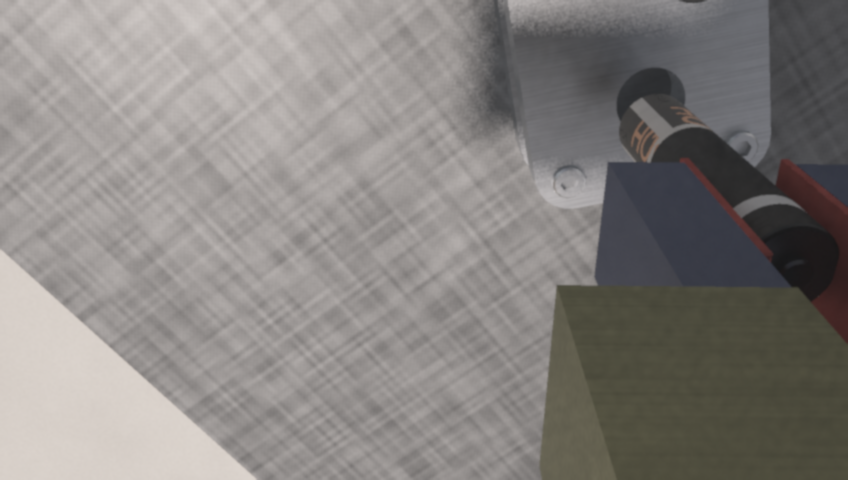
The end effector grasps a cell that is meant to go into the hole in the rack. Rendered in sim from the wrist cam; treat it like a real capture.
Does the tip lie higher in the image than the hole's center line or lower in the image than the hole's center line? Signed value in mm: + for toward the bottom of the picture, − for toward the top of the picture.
0.4

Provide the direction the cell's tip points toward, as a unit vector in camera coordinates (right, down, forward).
[-0.06, -0.46, 0.88]

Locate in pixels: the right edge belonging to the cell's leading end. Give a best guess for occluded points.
(685, 126)

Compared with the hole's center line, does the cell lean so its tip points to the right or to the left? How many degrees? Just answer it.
Left, 2 deg

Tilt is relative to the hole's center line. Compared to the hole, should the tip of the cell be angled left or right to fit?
Right.

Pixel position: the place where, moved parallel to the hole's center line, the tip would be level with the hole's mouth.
(629, 104)

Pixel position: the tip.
(652, 126)

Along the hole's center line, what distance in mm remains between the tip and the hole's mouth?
13.1 mm

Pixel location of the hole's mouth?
(650, 102)

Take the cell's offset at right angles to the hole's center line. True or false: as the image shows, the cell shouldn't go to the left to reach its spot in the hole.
True

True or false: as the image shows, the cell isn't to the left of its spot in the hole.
False

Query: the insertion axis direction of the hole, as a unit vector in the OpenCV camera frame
[-0.03, -0.42, 0.91]

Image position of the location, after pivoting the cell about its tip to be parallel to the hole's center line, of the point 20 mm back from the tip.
(698, 171)

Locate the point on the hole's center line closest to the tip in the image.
(676, 124)

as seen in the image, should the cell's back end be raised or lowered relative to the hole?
it should be raised.

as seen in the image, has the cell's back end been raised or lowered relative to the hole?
it's been lowered.

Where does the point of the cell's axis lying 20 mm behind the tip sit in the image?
(702, 178)
